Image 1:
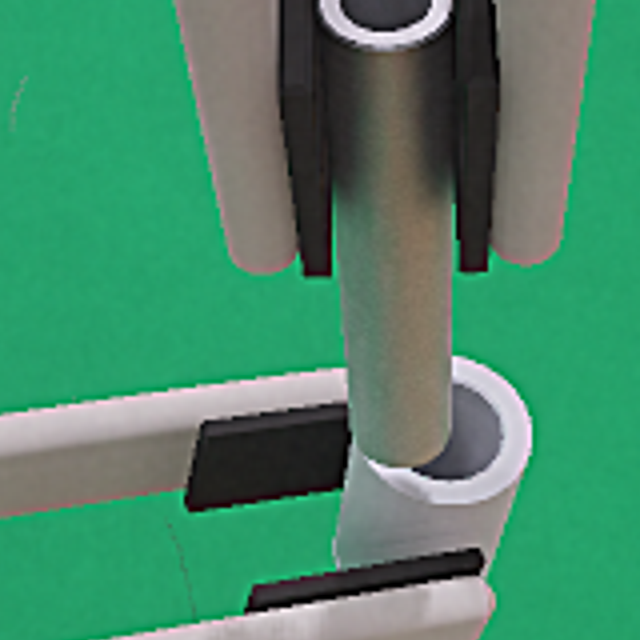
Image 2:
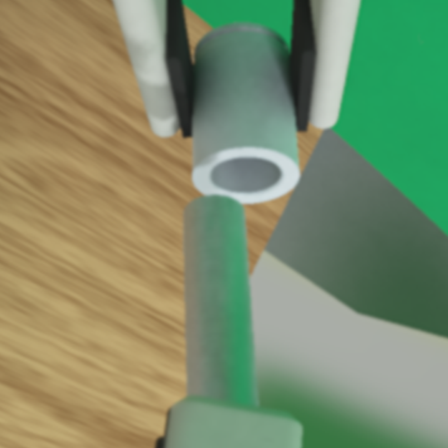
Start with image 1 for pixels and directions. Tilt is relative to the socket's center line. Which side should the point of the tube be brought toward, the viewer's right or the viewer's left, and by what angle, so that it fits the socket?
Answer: The viewer's left, 7°
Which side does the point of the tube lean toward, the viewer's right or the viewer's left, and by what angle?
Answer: The viewer's right, 7°
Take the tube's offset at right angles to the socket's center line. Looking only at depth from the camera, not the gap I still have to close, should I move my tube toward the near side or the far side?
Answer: Toward the far side.
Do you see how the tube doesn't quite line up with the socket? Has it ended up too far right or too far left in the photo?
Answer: It's ended up too far left.
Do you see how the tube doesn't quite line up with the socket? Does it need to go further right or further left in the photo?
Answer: It needs to go further right.
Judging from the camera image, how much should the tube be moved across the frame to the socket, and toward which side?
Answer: 4 mm toward the right
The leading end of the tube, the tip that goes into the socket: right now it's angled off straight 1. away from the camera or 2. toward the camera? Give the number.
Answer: 1
